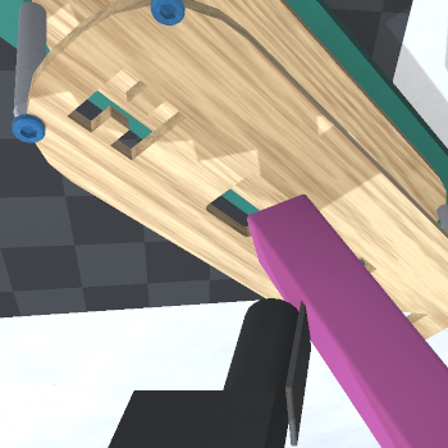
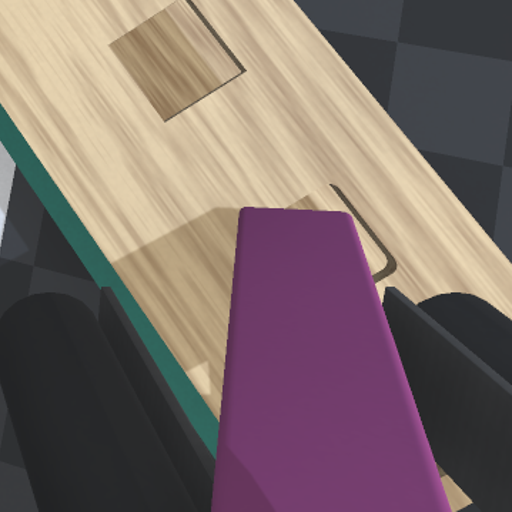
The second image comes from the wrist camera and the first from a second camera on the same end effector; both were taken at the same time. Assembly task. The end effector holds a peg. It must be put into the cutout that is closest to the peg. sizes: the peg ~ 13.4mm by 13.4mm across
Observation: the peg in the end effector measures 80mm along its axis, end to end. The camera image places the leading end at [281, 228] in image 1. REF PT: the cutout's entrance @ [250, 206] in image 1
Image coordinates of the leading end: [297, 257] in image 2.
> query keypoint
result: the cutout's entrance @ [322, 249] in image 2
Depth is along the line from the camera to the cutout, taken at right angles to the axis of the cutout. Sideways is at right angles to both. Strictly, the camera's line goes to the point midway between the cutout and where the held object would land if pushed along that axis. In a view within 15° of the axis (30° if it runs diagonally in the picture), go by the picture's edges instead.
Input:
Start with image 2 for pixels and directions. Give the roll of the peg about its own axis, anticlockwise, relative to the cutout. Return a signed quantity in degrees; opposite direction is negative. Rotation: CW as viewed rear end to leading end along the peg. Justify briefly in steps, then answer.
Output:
Across its leading end, its midline runs from [245, 253] to [352, 261]
Matched to the cutout, that would run from [254, 277] to [342, 236]
So it's rolled about 32° clockwise
Final answer: -32
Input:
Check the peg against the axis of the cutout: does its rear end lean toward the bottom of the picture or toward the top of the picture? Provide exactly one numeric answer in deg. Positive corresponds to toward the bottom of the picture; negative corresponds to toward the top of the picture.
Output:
16
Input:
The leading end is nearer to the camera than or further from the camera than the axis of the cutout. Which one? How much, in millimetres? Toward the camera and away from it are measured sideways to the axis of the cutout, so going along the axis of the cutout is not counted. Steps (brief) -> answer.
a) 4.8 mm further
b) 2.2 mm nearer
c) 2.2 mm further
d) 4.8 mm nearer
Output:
Image 2: leading end at [297, 257], cutout at [322, 249]
Image 1: leading end at [281, 228], cutout at [250, 206]
Let g be the gap along the axis, d the offset away from image 2's camera, and s the offset downward in image 2
s ≈ 2.5 mm
In image 2 it looks -2.2 mm out along the axis: 0.31 g + 0.95 d - 0.03 s = -2.2
In image 1 it looks 5.6 mm out along the axis: 0.71 g - 0.31 d - 0.63 s = 5.6
Solving: g = 8.0 mm, d = -4.8 mm
Final answer: d
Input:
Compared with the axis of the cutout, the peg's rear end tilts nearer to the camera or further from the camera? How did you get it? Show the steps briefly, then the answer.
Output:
Leading end at [297, 257]
50 mm back along its center line: [320, 462]
If it were straight, that would be at [504, 367]
The difference has a component of 109.0 px nearer to the camera
At about 15.41 px/mm, that's 109.0 / 15.41 = 7.1 mm
Its rear end leans asin(7.1 / 50) = 8° that way, so its leading end points further from the camera
Final answer: Nearer
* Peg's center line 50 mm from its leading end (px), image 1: [398, 387]
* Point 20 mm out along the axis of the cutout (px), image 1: [265, 277]
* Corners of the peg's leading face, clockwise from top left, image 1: [247, 215], [304, 194], [313, 240], [260, 262]
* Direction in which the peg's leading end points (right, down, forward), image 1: [-0.48, -0.61, 0.63]
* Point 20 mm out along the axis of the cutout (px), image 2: [379, 276]
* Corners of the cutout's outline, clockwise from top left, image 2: [245, 231], [332, 179], [402, 268], [311, 320]
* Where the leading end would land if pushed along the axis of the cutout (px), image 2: [280, 248]
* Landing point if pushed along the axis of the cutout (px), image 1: [275, 202]
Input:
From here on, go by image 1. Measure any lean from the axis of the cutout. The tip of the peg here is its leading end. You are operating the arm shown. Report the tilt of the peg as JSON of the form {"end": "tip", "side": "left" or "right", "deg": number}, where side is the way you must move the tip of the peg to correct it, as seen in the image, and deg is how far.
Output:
{"end": "tip", "side": "right", "deg": 15}
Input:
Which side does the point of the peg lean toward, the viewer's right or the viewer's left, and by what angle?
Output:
The viewer's left, 15°
